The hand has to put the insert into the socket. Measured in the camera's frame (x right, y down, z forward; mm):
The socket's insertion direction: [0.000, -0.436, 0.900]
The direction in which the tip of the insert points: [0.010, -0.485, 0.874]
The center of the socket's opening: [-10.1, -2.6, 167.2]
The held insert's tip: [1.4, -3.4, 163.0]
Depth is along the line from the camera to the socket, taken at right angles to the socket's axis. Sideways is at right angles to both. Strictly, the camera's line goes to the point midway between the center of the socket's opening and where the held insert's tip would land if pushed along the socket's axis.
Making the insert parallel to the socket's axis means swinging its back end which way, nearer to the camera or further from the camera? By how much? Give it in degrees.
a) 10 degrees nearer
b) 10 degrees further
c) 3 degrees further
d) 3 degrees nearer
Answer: d

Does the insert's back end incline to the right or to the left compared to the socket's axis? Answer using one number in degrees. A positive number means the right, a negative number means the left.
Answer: 0

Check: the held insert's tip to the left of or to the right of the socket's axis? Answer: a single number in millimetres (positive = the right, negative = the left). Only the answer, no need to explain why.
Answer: +11.3
